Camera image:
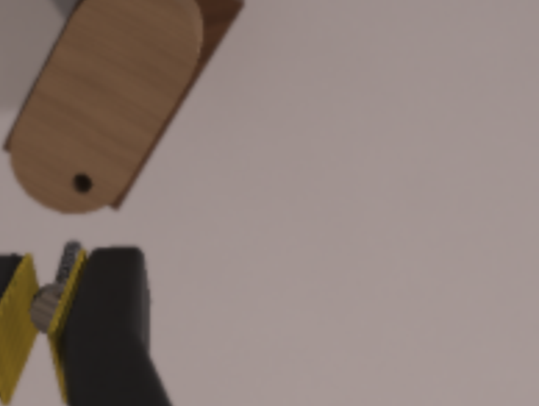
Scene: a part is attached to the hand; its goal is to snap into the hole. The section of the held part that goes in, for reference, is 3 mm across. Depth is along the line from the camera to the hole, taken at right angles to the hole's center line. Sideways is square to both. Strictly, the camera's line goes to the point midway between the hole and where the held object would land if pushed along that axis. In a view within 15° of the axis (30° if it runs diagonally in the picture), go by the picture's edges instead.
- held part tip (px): x=73, y=248
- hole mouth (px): x=81, y=183
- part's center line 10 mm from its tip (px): x=65, y=278
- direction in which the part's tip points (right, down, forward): [0.02, -0.53, 0.85]
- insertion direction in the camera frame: [0.09, -0.53, 0.84]
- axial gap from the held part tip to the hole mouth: 2.75 cm
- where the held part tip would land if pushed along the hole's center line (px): x=102, y=182

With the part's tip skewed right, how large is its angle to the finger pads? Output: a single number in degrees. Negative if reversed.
-4

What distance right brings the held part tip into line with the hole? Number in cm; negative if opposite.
-0.35

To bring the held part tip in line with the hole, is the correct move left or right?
left

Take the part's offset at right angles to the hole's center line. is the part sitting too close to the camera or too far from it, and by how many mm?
too close to the camera, 2.0 mm
